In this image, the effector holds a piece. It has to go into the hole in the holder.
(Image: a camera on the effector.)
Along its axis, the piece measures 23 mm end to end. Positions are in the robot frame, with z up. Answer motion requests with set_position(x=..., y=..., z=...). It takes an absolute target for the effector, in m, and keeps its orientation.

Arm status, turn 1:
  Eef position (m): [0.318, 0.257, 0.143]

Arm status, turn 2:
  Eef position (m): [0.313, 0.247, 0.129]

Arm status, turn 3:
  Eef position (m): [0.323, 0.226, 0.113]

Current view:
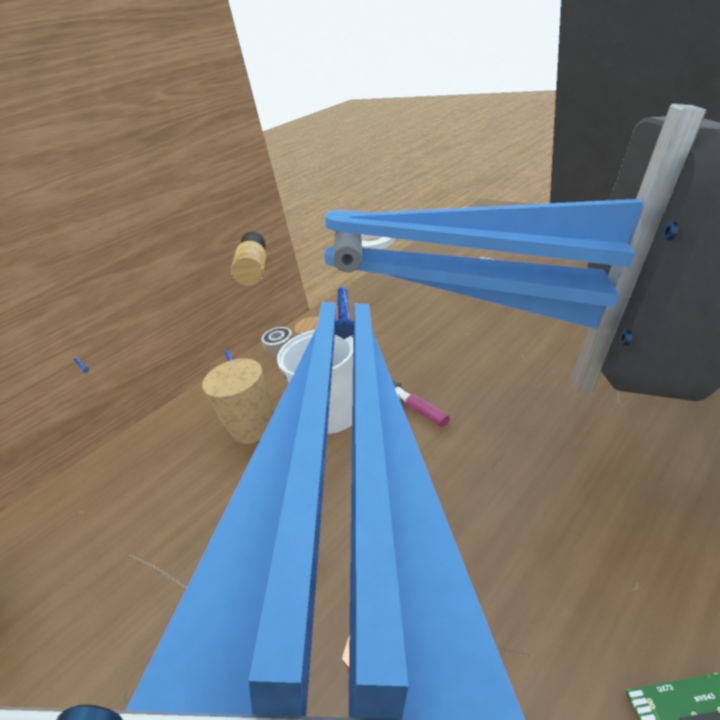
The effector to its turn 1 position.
set_position(x=0.318, y=0.257, z=0.143)
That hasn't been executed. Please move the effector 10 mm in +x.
set_position(x=0.333, y=0.226, z=0.113)
